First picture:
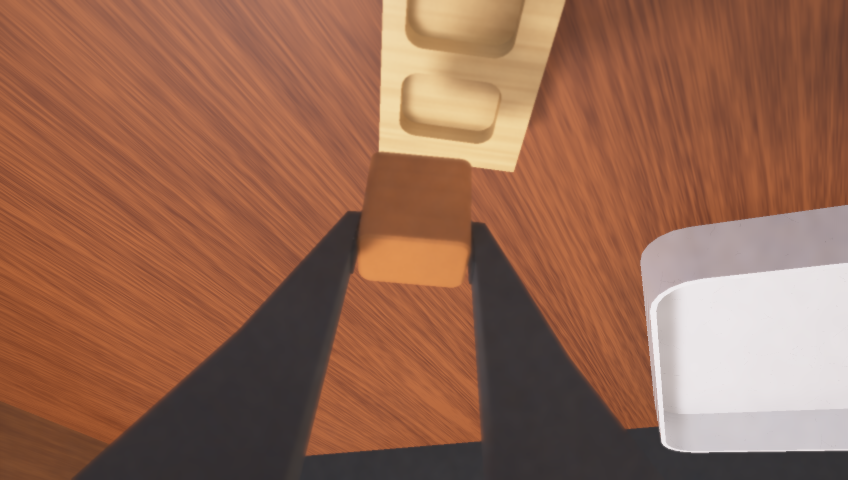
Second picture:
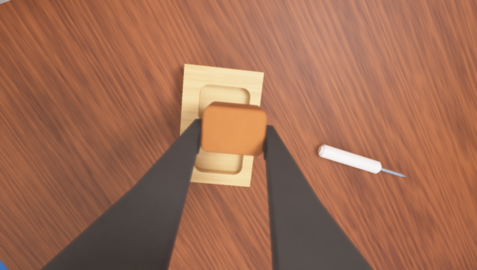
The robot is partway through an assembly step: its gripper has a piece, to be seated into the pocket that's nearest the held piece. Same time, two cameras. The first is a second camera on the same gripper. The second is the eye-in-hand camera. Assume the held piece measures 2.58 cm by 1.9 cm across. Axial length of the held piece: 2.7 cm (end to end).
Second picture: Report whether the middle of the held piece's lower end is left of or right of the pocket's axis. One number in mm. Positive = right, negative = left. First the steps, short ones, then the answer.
Leading end at (234, 122), pocket at (224, 105)
Gap along the axis ≈ 34.7 mm
Pushed straight in, it lands at (232, 111)
Its miss has a component of 8.6 px right
Scale that way ≈ 1.66 px/mm
Offset = 8.6 / 1.66 = 5.2 mm
Final answer: +5.2
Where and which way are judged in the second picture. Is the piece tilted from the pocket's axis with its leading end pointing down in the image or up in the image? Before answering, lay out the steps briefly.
Leading end at (234, 122)
20 mm back along its center line: (233, 128)
If it were straight, that would be at (235, 131)
The difference has a component of 2.1 px up in the image
At about 2.29 px/mm, that's 2.1 / 2.29 = 0.9 mm
Its tail end leans asin(0.9 / 20) = 3° that way, so its leading end points down in the image
Final answer: Down
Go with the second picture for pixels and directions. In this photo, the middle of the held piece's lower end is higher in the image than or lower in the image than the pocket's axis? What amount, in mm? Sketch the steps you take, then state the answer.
Leading end at (234, 122), pocket at (224, 105)
Gap along the axis ≈ 34.7 mm
Pushed straight in, it lands at (232, 111)
Its miss has a component of 5.9 px down in the image
Scale that way ≈ 1.65 px/mm
Offset = 5.9 / 1.65 = 3.6 mm
Final answer: Lower, 3.6 mm
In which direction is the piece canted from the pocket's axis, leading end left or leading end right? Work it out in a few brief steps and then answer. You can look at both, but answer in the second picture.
Leading end at (234, 122)
20 mm back along its center line: (233, 128)
If it were straight, that would be at (235, 131)
The difference has a component of 1.9 px left
At about 2.34 px/mm, that's 1.9 / 2.34 = 0.8 mm
Its tail end leans asin(0.8 / 20) = 2° that way, so its leading end points right
Final answer: Right
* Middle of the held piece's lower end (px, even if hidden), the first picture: (419, 179)
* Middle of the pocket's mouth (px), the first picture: (448, 110)
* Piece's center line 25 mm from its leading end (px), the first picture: (413, 256)
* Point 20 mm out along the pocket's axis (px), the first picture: (443, 153)
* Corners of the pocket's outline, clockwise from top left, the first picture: (402, 70), (505, 84), (490, 145), (398, 133)
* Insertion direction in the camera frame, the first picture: [0.10, -0.77, 0.63]
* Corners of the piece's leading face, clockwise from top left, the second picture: (210, 102), (260, 106), (257, 142), (208, 137)
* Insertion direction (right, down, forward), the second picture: [-0.04, -0.23, 0.97]
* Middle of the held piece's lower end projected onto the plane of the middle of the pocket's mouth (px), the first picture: (432, 100)
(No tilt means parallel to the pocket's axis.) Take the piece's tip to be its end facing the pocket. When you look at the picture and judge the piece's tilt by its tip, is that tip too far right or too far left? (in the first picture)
The tip is too far left.
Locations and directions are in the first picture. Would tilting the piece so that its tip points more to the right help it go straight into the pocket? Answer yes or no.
yes
